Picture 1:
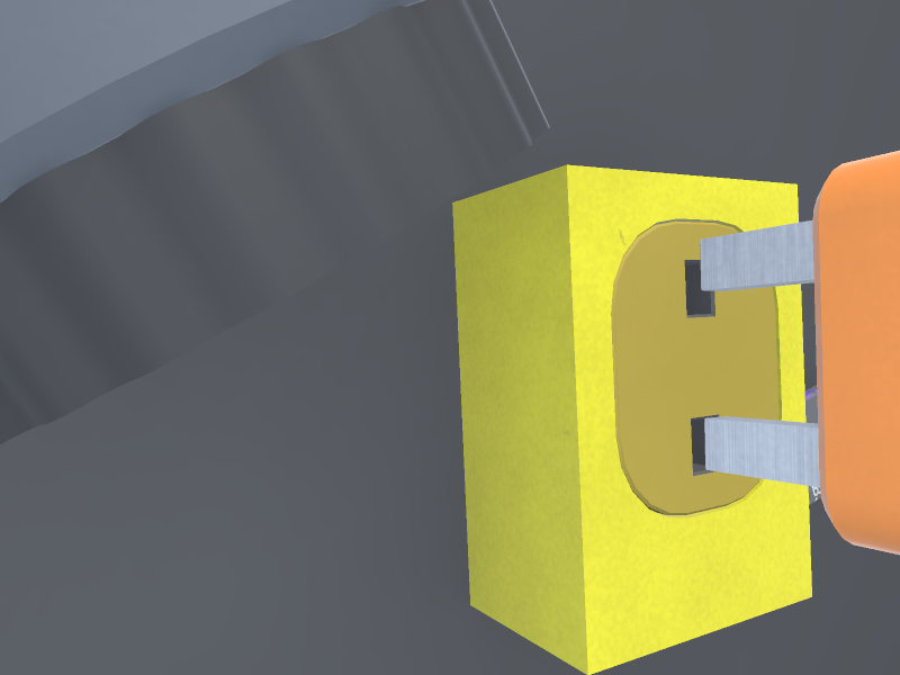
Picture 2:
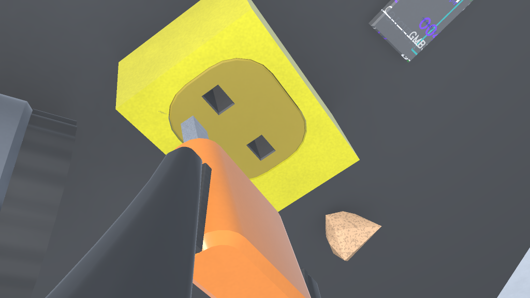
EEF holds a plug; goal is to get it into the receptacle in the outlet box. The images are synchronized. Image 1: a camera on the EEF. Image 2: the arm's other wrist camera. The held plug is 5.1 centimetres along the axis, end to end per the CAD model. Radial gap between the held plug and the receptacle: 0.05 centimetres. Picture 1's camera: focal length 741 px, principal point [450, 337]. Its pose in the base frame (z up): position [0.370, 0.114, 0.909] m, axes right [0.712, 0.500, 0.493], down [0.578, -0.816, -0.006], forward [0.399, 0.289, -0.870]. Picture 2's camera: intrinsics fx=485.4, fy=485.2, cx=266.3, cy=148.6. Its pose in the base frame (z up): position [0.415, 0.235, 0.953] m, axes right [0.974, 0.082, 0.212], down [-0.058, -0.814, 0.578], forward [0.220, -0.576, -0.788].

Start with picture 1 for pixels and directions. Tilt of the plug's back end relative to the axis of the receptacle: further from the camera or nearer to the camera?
Further

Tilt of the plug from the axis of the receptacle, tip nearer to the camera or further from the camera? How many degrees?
Nearer, 2°

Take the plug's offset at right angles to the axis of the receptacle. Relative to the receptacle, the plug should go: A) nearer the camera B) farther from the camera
B

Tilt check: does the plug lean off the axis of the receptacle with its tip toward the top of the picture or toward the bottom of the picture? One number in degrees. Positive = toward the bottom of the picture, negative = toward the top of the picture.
1

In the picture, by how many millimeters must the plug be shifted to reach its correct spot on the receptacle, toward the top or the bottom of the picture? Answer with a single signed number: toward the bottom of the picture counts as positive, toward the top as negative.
+2 mm

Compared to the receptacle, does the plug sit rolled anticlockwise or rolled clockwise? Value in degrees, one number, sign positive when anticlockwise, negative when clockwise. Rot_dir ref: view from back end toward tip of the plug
-2

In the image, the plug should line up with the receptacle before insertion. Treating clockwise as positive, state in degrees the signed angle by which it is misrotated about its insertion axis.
+2°
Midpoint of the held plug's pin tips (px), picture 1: [710, 354]
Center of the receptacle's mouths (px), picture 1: [703, 366]
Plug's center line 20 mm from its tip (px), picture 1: [871, 352]
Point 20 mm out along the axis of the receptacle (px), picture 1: [838, 371]
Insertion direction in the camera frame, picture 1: [-0.49, 0.01, 0.87]
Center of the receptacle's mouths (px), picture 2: [240, 125]
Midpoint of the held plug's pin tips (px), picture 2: [217, 152]
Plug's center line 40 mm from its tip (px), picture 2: [244, 257]
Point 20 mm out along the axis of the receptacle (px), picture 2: [253, 166]
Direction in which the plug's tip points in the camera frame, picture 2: [-0.23, -0.55, 0.80]
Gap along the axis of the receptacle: 9 mm
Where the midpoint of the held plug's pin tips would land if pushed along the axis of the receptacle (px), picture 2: [213, 135]
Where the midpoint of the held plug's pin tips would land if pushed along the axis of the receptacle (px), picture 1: [659, 353]

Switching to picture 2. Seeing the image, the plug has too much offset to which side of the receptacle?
The left

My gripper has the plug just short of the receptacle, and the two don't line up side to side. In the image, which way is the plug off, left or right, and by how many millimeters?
Left, 9 mm
